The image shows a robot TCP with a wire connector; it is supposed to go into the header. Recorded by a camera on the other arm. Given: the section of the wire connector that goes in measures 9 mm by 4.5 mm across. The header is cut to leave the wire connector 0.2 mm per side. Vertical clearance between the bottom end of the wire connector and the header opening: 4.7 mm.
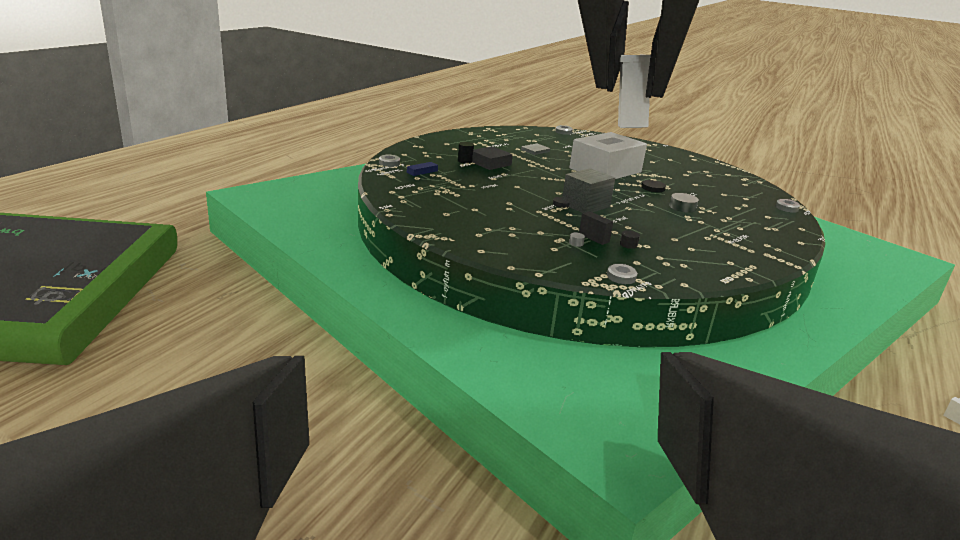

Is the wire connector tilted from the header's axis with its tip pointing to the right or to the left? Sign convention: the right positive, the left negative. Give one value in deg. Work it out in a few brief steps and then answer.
Tip at [632, 127]
20 mm back along its center line: [635, 63]
If it were straight, that would be at [644, 64]
The difference has a component of 8.9 px to the left
At about 3.22 px/mm, that's 8.9 / 3.22 = 2.8 mm
Its rear end leans asin(2.8 / 20) = 8° that way, so its tip points to the right
Final answer: 8
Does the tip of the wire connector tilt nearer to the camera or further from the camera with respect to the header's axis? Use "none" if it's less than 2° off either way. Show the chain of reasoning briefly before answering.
If it were straight, the wire connector would be seen about 77° from end-on
It's seen about 84° from end-on
Its rear end leans 84 - 77 = 7° further from the camera, so its tip points nearer to the camera
Final answer: Nearer
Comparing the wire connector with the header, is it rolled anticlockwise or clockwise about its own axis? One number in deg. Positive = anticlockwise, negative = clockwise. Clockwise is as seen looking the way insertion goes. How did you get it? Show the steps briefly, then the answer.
Across its tip, its midline runs from [619, 127] to [646, 126]
Matched to the header, that would run from [624, 128] to [640, 126]
So it's rolled about 44° clockwise
Final answer: -44
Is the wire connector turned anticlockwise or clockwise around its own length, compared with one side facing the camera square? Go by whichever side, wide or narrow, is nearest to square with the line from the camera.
Anticlockwise
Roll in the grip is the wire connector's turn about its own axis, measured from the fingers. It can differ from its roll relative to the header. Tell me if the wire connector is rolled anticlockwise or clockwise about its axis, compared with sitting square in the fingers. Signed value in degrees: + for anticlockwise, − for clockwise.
17
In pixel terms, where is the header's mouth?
[610, 140]
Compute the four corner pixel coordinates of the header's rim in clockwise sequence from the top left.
[595, 140], [613, 137], [625, 141], [607, 144]
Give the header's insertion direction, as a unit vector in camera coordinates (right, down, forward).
[-0.08, 0.89, 0.45]
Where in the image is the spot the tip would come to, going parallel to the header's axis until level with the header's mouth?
[630, 141]
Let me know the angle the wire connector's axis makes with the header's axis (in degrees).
11°
